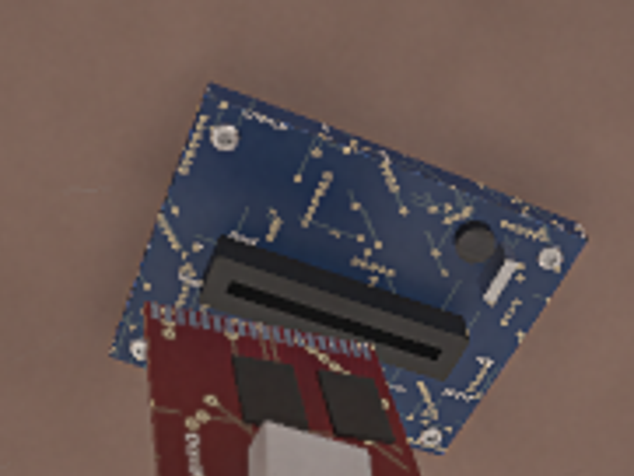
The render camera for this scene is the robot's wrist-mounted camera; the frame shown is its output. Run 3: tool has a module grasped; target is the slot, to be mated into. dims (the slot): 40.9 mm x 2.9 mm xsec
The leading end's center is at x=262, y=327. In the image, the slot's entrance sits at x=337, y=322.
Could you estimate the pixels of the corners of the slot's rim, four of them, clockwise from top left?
x=230, y=280, x=443, y=349, x=435, y=361, x=225, y=293
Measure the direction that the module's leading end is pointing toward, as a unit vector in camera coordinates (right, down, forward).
[-0.18, -0.58, 0.79]
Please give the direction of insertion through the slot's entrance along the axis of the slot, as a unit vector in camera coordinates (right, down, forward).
[0.00, -0.53, 0.85]
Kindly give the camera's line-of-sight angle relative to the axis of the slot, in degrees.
37.2
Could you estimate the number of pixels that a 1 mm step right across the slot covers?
5.7
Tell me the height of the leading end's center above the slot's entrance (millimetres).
12
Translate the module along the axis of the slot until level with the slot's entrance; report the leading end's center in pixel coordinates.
x=264, y=286
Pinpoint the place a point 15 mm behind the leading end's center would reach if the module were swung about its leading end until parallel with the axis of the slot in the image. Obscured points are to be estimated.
x=259, y=389
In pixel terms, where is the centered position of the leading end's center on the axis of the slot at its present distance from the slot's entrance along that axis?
x=339, y=364
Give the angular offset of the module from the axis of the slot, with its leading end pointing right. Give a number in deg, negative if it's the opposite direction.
-10.6
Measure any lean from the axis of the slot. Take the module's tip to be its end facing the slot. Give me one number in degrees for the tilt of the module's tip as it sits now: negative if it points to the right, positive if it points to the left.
+10.6°
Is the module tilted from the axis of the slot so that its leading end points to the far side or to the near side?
Near side
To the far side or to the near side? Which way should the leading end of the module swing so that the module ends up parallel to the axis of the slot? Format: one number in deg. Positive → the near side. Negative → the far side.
-4.1
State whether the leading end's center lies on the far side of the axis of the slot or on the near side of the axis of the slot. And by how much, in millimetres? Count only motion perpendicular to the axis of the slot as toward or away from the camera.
8 mm to the near side
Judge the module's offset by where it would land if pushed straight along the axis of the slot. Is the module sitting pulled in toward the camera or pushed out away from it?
Pulled in toward the camera, 8 mm.
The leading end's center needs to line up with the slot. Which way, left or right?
Right
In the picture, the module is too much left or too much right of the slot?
Too much left
